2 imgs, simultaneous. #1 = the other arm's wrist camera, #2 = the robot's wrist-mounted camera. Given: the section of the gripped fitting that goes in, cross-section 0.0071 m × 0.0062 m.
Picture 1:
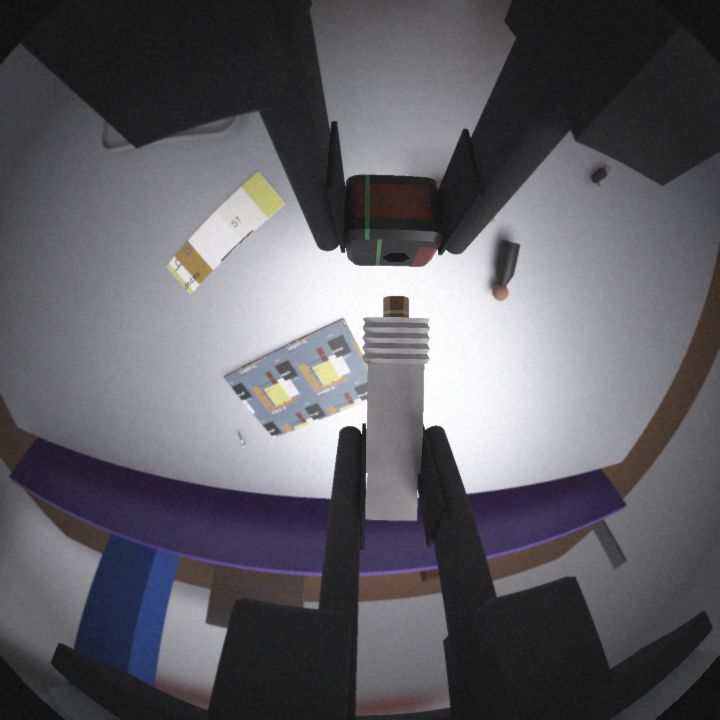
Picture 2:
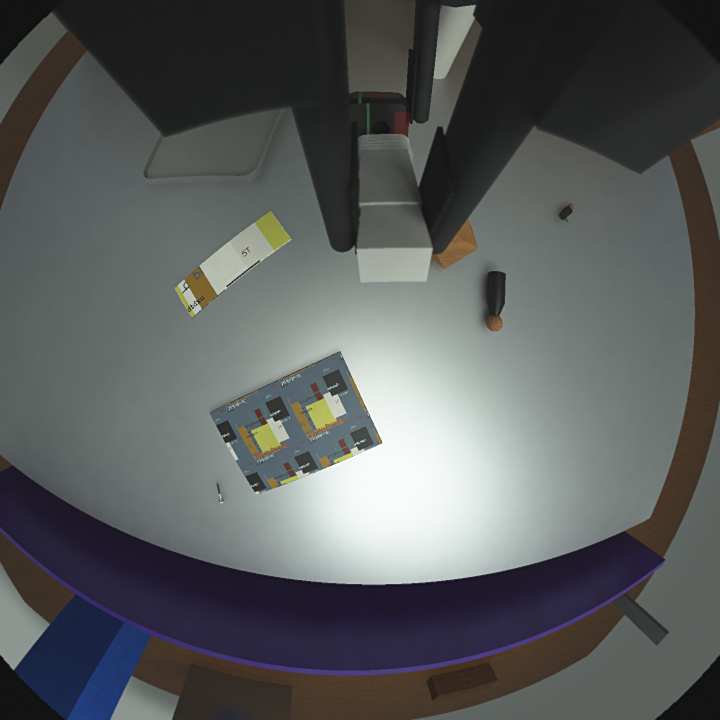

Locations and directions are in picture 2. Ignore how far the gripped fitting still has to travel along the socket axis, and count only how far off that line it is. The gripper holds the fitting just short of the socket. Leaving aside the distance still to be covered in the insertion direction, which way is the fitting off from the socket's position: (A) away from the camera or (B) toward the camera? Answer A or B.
A
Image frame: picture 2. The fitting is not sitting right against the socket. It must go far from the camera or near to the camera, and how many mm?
Near to the camera, by 2 mm.
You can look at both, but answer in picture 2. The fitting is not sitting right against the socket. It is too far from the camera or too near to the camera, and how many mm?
Too far from the camera, by 2 mm.
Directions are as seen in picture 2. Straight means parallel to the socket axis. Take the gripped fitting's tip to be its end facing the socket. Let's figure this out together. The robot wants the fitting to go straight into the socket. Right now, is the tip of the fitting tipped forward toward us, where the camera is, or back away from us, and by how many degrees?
Forward toward us, 5 degrees.
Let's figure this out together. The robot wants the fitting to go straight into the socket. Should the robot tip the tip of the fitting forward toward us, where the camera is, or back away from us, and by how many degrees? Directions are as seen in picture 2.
Back away from us, 5 degrees.
